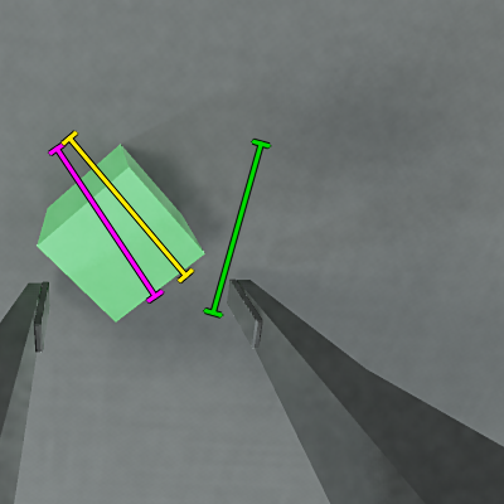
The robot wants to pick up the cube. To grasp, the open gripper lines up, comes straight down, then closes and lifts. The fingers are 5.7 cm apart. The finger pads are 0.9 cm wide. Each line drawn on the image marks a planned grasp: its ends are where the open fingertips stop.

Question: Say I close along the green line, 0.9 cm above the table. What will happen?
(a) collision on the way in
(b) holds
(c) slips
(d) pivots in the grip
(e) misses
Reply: e
